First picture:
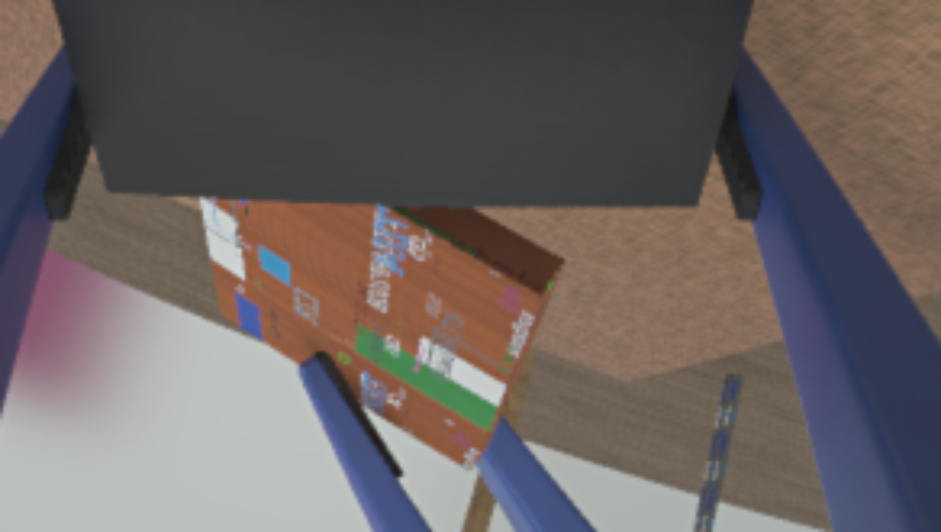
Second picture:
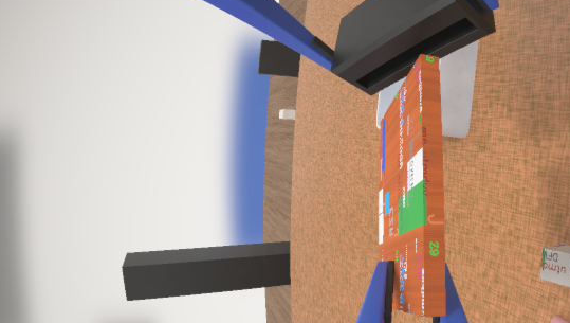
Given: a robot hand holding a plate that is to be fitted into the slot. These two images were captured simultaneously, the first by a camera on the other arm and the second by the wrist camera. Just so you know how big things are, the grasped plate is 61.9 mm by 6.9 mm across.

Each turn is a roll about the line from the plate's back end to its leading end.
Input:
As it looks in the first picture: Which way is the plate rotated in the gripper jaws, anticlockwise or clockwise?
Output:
anticlockwise

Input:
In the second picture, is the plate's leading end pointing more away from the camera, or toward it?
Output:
away
